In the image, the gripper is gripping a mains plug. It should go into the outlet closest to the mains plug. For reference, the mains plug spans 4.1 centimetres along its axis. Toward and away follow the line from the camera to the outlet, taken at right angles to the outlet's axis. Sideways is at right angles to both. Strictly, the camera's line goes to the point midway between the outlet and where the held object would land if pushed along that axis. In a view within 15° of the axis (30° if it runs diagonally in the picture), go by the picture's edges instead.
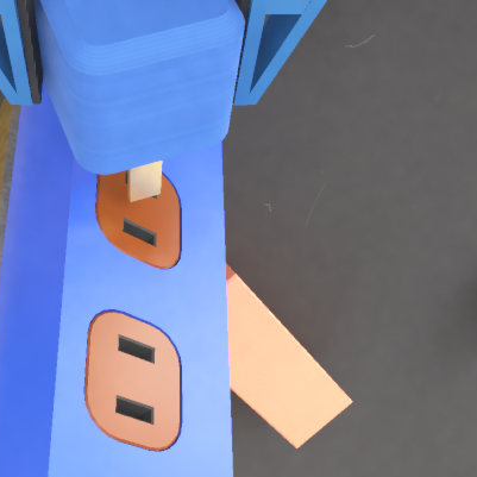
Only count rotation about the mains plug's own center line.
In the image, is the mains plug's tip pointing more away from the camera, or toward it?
Away

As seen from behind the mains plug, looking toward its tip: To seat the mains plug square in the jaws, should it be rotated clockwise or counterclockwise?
Clockwise

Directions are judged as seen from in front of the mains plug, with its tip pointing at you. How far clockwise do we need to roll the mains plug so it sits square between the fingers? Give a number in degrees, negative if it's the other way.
-19.3

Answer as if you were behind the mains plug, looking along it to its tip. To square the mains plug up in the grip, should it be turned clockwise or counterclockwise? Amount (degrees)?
Clockwise, 19.3 degrees
